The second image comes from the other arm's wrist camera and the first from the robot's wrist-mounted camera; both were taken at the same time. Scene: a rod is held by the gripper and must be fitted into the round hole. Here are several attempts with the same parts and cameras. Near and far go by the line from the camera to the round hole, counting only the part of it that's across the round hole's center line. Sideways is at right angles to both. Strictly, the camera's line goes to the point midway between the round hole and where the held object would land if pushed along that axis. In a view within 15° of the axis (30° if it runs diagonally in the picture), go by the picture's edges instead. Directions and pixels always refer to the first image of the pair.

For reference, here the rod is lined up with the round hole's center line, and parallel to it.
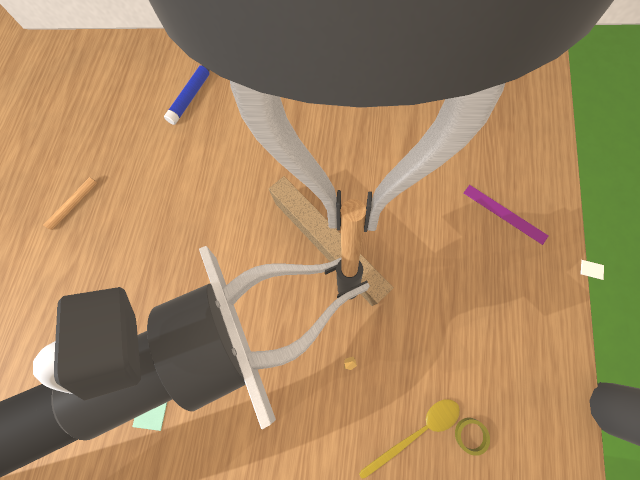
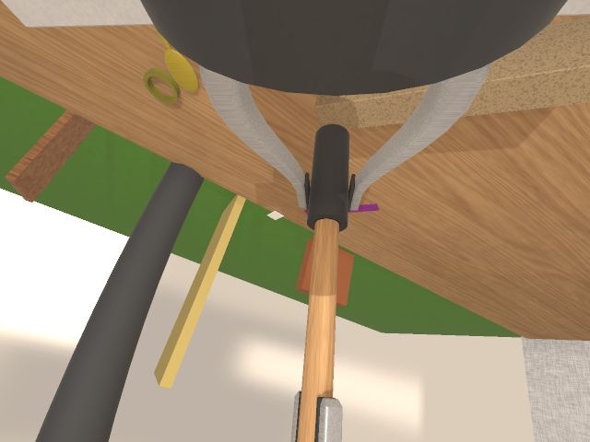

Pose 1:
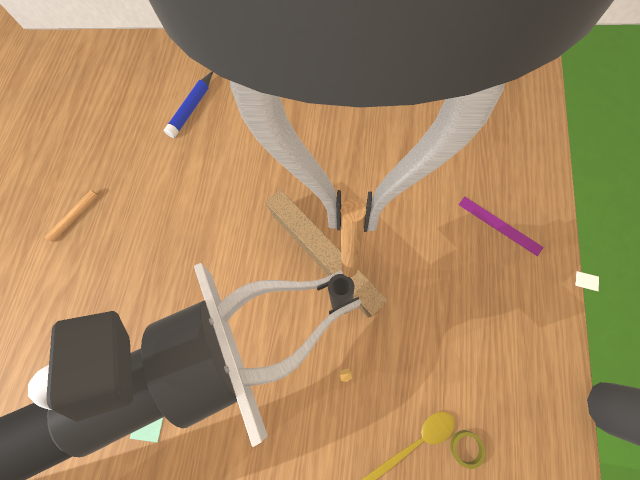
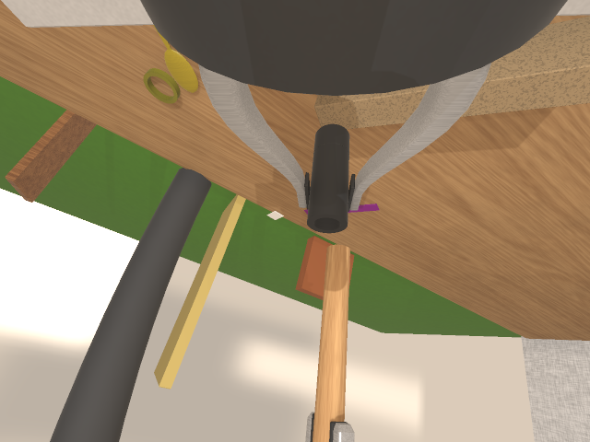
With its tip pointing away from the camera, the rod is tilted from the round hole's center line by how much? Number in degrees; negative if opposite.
1
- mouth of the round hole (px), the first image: [341, 286]
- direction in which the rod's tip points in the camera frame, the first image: [0.06, 0.38, 0.92]

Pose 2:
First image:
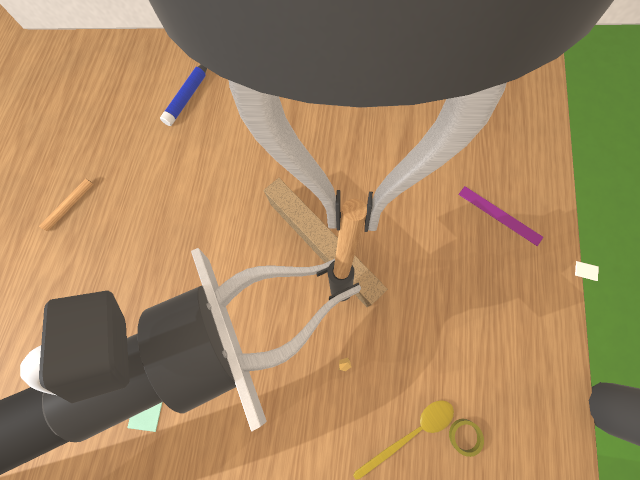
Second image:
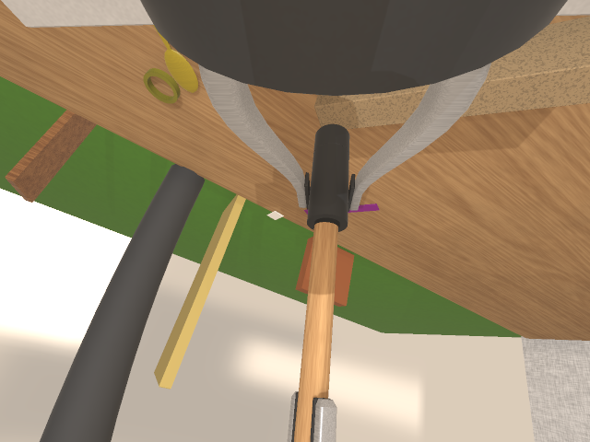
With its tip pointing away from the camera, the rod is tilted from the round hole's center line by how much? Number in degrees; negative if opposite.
-1
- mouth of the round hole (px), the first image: [340, 271]
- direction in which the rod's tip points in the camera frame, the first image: [-0.01, 0.39, 0.92]

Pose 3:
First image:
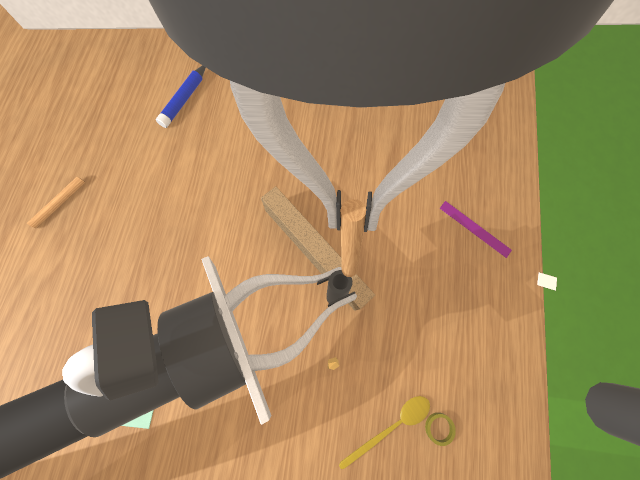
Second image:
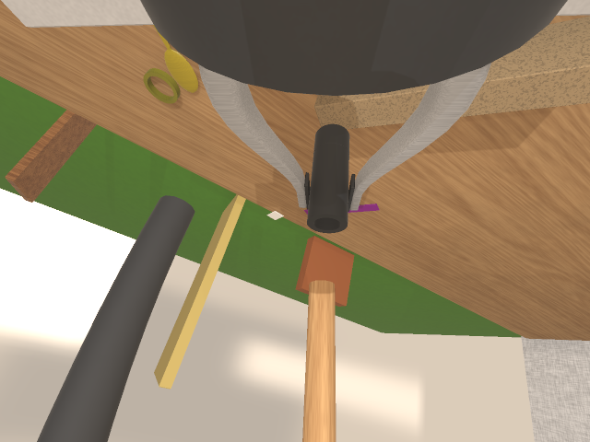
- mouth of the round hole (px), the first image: [340, 281]
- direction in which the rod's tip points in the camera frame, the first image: [0.06, 0.38, 0.92]

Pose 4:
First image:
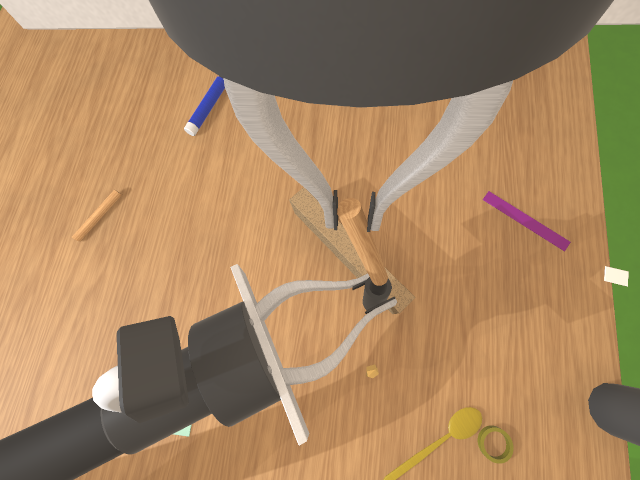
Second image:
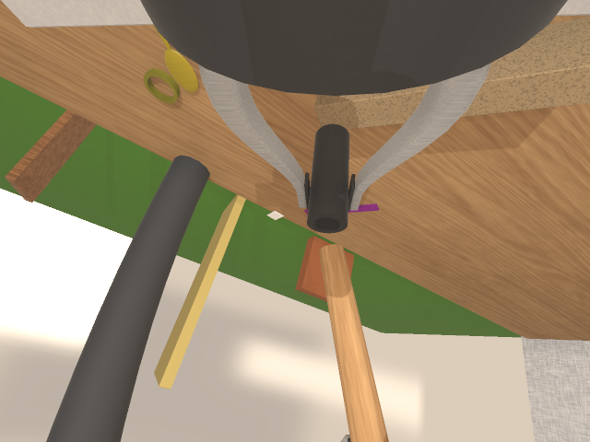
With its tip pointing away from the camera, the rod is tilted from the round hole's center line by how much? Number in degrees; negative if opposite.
-2
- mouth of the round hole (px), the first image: [378, 286]
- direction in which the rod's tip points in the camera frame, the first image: [0.32, 0.45, 0.83]
